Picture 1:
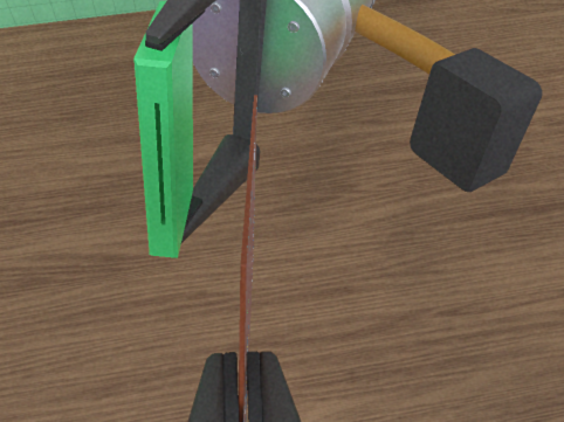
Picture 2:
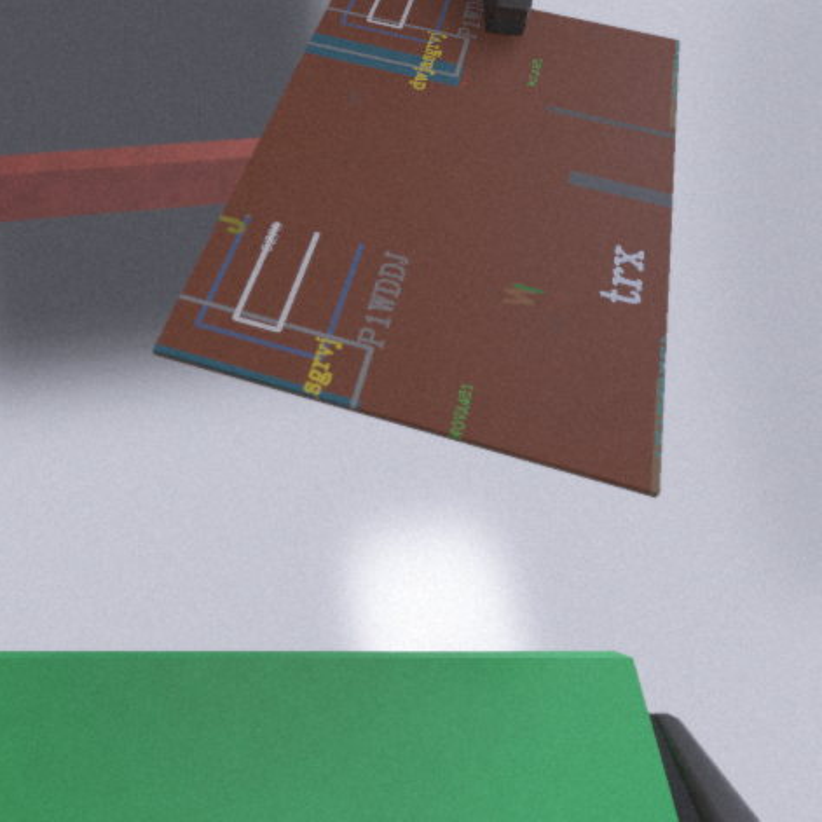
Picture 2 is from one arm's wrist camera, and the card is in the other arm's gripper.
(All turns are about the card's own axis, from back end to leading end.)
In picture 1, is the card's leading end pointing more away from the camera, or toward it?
away
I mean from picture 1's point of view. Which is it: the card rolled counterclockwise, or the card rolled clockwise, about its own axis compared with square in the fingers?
clockwise
